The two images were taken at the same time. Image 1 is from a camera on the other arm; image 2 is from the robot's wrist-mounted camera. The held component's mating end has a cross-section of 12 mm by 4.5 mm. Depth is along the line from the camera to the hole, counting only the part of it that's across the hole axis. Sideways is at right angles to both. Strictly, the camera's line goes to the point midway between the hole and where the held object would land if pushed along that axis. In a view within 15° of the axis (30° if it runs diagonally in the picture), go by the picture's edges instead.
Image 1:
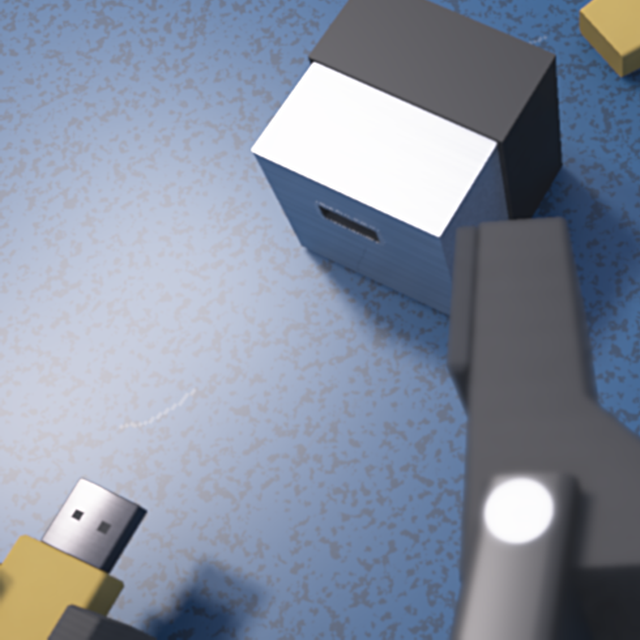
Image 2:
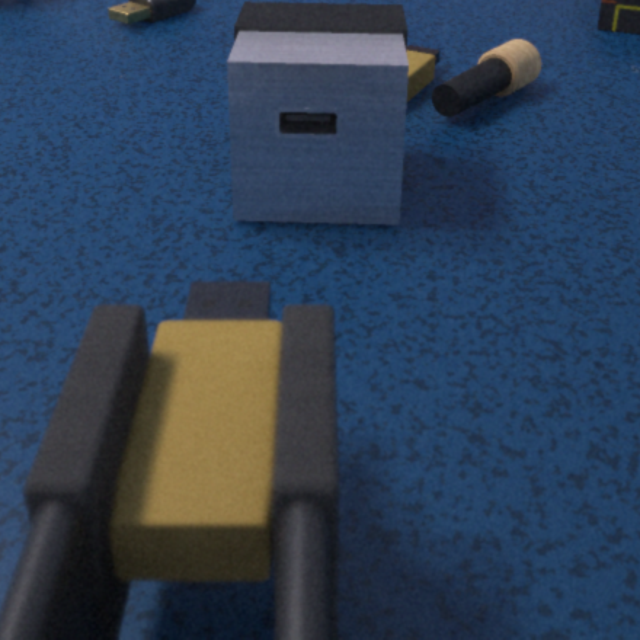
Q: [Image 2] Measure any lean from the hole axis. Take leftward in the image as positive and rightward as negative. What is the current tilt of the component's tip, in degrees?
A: 2°
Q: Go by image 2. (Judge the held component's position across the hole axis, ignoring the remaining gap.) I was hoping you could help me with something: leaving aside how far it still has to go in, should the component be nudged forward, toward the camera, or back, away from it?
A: forward
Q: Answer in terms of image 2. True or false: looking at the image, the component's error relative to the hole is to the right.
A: False
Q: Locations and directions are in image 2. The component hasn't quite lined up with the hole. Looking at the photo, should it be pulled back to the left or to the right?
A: It should be pulled back to the right.
